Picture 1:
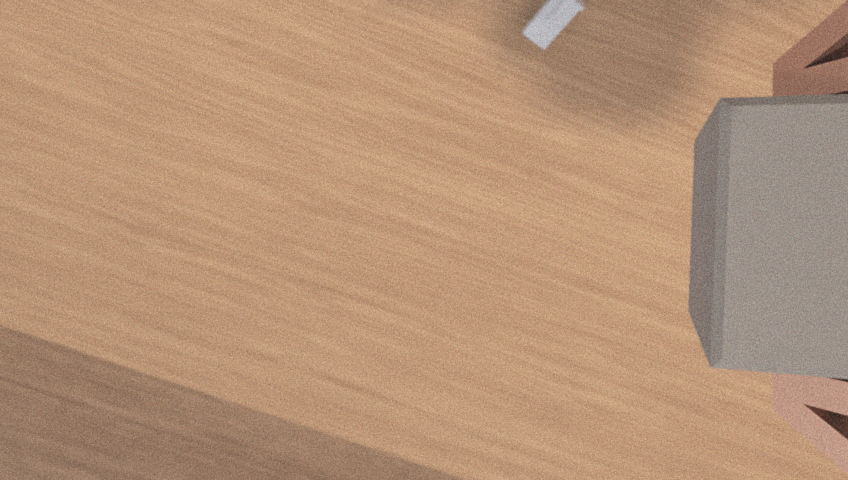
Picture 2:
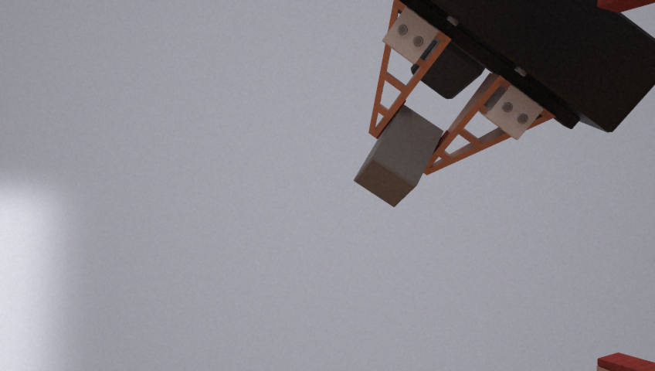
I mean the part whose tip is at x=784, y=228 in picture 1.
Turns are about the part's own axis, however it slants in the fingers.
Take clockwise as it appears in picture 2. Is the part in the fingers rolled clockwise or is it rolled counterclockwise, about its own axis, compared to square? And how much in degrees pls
counterclockwise, 2°

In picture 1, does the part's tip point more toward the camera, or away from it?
away

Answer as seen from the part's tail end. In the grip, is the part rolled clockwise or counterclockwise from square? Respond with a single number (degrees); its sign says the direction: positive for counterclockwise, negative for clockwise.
-2

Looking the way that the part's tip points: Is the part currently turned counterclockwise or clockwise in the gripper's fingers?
clockwise
